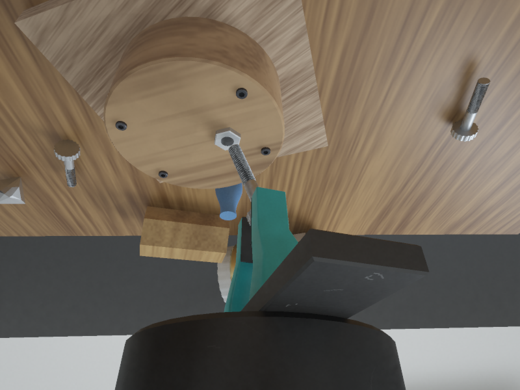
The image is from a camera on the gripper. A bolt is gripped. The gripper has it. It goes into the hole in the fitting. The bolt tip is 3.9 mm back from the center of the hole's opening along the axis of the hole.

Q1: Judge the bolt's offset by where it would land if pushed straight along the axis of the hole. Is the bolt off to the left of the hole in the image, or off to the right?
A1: It's off to the right.
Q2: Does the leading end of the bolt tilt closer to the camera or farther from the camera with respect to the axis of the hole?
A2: closer
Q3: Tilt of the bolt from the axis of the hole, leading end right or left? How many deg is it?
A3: left, 20.5°
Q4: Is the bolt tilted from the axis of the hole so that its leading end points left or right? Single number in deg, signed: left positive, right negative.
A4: +20.5
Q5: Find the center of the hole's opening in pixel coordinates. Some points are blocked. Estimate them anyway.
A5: (227, 141)
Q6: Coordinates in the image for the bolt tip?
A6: (234, 148)
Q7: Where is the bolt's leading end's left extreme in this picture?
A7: (228, 149)
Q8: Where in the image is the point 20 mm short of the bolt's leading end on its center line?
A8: (249, 182)
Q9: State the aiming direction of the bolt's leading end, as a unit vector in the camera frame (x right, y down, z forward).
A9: [-0.37, -0.81, 0.45]
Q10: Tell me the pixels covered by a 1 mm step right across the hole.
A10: 2.1
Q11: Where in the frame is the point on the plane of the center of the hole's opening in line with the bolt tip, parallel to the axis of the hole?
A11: (234, 142)
